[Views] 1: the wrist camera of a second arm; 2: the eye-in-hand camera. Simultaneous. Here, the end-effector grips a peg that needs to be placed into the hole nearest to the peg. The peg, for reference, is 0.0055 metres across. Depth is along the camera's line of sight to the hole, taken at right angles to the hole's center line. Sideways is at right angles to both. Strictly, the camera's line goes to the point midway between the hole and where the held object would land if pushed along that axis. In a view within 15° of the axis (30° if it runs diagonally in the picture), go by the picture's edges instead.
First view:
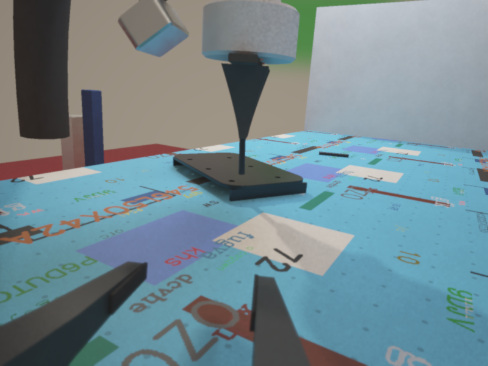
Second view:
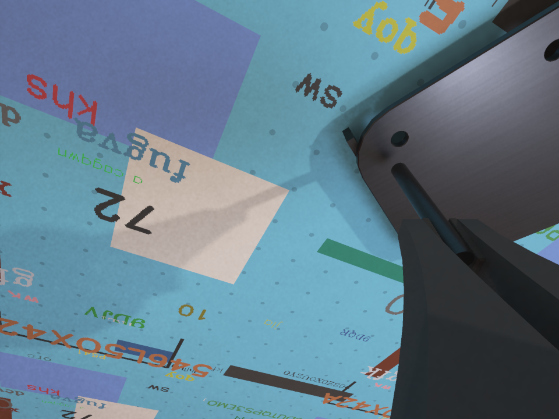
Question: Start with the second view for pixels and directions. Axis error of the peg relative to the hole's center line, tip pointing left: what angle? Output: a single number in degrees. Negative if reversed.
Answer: 1
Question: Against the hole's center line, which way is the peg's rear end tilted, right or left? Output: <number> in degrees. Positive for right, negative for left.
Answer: 1
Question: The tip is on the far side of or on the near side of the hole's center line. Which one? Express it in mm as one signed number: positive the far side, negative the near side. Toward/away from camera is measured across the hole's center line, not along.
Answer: 6.2
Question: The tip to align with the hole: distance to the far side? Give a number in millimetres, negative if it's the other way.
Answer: -6.2
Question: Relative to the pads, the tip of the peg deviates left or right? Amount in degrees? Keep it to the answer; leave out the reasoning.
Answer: 0°
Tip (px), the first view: [241, 174]
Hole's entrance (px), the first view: [231, 180]
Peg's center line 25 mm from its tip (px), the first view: [242, 146]
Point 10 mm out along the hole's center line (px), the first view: [232, 170]
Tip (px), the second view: [398, 169]
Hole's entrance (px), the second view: [399, 139]
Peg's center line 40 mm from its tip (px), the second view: [448, 241]
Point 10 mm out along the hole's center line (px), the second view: [408, 151]
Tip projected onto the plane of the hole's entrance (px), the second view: [393, 160]
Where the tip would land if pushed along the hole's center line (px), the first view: [241, 181]
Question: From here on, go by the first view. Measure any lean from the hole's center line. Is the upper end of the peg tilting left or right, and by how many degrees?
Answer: Left, 2 degrees
